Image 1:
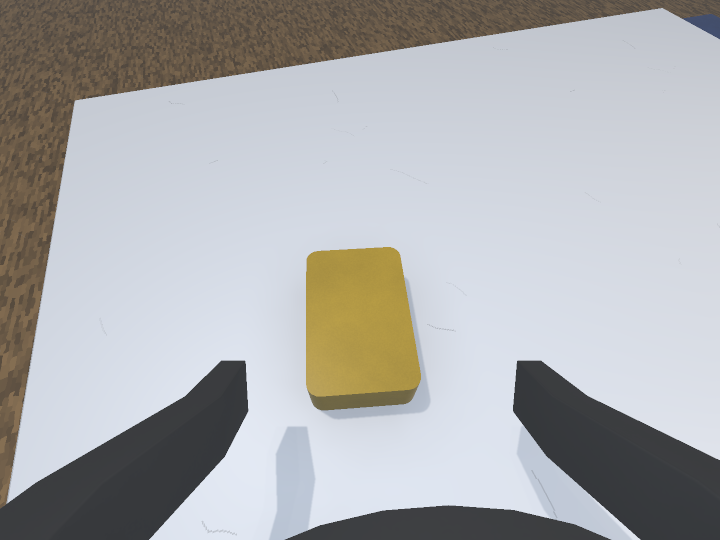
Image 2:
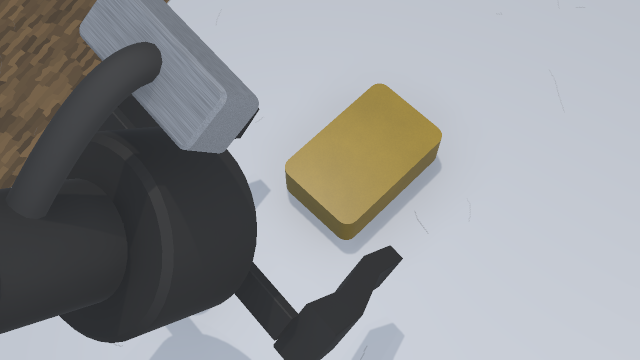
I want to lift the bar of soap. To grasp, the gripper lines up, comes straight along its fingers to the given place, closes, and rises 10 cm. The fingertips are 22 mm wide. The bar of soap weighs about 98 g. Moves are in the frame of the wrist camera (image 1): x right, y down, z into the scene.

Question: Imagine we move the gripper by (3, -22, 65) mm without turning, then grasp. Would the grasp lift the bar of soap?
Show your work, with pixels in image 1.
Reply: Open fingertips: (286, 313) and (473, 313)
Their height above the table: 15 mm
Way in: clear.
The fingers overlap it by 26 mm from their tips.
Width at the pads: 55 mm
Once gripped, the pads press on it head-on.
Weight: about 98 g
Center of mass: (358, 322)
The pads can hold that.
Answer: Yes

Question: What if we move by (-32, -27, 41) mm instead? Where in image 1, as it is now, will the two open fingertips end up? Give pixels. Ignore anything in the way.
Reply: (209, 308) and (419, 308)

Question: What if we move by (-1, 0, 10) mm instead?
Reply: (251, 379) and (501, 379)

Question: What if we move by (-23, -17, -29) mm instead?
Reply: (149, 360) and (482, 360)

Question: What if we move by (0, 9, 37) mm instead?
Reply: (269, 381) and (483, 381)

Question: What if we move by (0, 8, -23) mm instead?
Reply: (226, 432) and (542, 432)

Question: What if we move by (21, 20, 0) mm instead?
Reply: (299, 436) and (566, 436)
